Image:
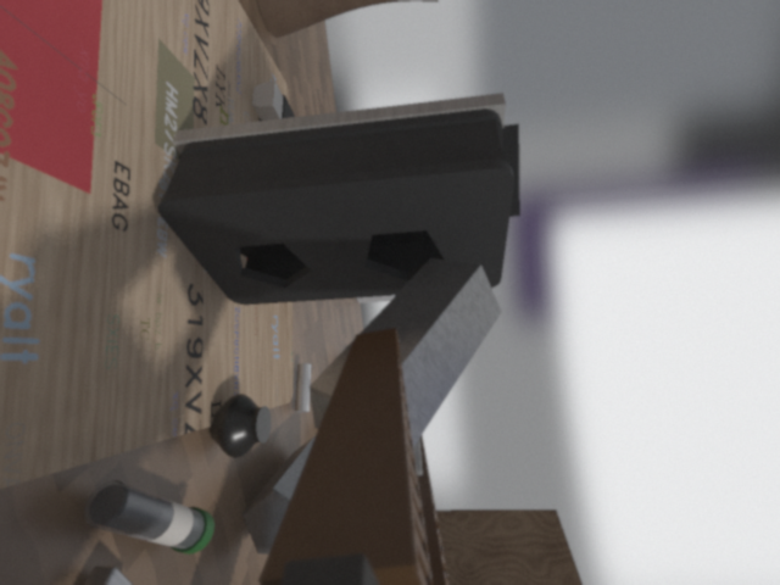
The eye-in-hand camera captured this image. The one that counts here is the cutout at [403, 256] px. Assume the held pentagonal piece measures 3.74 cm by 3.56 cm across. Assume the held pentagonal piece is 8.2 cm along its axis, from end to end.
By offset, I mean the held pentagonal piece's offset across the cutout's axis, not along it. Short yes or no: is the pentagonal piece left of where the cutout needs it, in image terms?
No

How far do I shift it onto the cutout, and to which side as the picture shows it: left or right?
25 mm to the left

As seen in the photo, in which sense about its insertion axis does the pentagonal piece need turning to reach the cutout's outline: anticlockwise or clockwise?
clockwise

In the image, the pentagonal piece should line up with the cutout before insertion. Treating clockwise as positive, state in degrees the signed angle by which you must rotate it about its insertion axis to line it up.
+11°

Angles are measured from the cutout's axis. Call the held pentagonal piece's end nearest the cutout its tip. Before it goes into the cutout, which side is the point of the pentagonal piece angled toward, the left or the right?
It's angled toward the right.

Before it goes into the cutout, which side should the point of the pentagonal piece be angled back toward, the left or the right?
It should be angled back toward the left.

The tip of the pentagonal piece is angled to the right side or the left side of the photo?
It is angled to the right side.

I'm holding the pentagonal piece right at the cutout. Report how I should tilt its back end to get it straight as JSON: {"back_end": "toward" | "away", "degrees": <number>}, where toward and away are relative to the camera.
{"back_end": "away", "degrees": 18}

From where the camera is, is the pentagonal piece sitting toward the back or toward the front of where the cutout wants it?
back

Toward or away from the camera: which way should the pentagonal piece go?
Toward the camera

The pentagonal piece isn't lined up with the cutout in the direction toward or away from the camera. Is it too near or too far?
Too far
